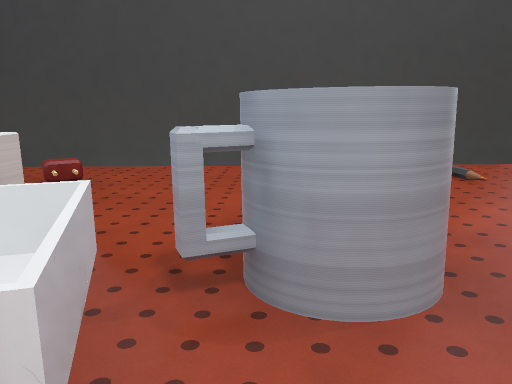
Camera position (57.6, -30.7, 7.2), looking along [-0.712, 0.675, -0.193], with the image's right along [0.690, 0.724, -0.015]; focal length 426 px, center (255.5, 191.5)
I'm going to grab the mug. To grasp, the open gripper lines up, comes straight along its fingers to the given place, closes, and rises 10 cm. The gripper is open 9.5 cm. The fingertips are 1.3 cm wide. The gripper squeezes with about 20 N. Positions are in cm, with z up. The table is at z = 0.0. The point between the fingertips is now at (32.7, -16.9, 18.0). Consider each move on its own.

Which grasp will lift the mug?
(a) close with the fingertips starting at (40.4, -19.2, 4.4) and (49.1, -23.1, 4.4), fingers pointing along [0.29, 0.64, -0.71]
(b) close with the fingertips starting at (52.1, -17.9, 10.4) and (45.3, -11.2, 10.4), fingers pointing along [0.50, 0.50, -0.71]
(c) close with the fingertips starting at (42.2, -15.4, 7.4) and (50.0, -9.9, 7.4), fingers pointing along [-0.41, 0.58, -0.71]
(a)
